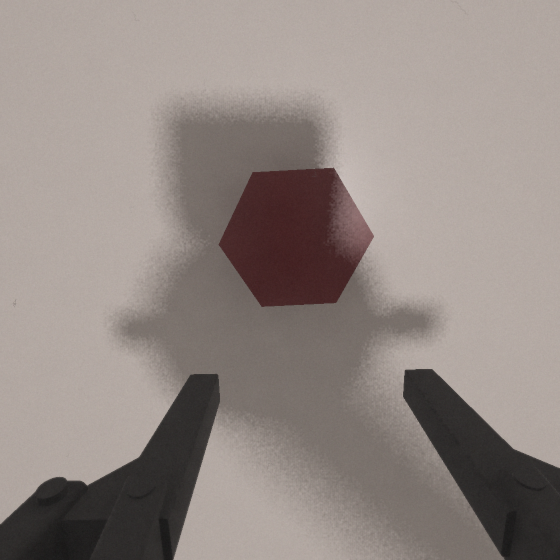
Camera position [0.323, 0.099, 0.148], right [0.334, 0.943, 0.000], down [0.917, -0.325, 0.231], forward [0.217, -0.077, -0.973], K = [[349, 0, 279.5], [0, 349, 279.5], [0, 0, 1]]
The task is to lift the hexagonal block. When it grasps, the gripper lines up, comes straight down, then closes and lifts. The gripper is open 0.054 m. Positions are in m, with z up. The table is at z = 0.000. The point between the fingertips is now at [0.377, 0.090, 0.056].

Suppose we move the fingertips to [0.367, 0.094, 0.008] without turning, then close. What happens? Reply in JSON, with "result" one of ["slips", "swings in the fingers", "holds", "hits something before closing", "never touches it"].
{"result": "never touches it"}

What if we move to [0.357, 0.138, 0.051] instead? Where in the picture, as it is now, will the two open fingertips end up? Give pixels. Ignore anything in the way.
[351, 270] and [541, 265]

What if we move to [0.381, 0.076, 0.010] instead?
[211, 350] and [337, 347]

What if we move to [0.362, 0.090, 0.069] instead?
[188, 366] and [406, 361]

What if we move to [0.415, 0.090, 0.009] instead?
[268, 405] and [389, 403]

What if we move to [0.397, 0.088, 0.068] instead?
[232, 478] and [430, 474]

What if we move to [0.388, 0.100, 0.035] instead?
[265, 374] and [417, 370]
